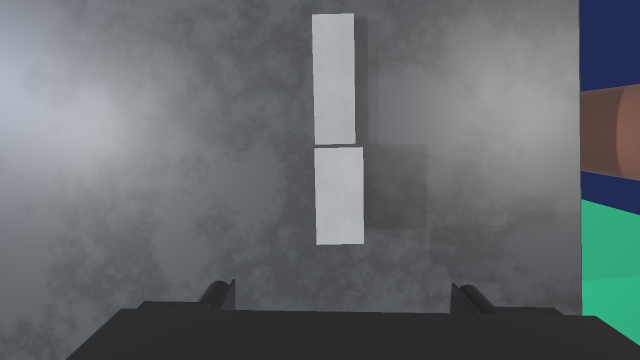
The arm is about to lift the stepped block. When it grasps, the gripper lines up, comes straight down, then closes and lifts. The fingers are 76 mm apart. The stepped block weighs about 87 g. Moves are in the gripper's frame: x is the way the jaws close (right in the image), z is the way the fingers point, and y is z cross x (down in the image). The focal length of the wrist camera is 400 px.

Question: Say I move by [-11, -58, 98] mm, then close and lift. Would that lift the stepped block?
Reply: Yes.

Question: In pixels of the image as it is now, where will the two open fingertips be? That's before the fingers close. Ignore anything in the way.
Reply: [250, 136] and [381, 138]

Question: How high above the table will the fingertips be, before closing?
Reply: 31 mm

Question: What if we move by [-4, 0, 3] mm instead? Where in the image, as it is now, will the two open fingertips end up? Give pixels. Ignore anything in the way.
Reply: [225, 304] and [435, 307]

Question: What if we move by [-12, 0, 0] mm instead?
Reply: [200, 308] and [414, 311]

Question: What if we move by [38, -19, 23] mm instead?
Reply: [339, 239] and [525, 242]

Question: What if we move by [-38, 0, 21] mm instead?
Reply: [152, 283] and [339, 286]

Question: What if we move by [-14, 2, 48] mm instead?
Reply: [227, 266] and [387, 269]

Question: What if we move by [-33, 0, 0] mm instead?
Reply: [142, 307] and [356, 310]

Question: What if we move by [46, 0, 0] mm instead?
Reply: [366, 310] and [579, 313]
